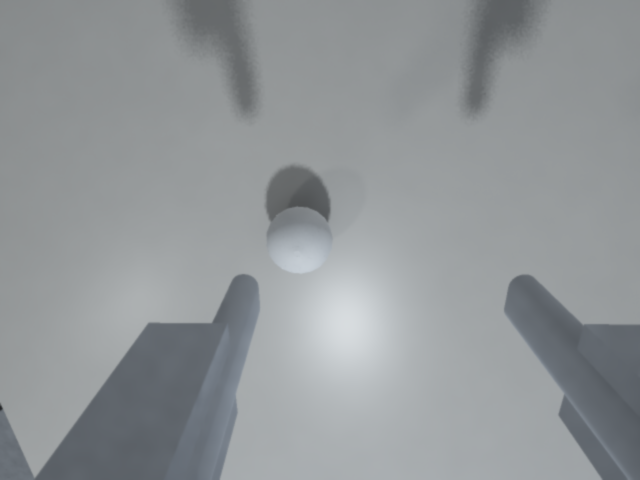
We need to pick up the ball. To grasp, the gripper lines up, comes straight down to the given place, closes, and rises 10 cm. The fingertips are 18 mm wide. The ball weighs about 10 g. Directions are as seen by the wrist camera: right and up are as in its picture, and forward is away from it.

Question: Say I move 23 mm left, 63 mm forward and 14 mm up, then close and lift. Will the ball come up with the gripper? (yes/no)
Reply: yes

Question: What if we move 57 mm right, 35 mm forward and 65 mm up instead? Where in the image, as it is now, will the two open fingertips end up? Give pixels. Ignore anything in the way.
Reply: (404, 135) and (600, 133)

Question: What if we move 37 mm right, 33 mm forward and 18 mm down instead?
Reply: (357, 327) and (556, 327)
